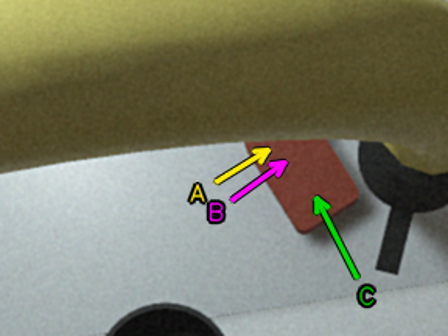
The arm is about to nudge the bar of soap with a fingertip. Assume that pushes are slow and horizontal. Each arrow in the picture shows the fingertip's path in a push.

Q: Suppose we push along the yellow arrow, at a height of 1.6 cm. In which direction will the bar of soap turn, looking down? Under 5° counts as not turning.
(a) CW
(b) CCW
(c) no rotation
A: a
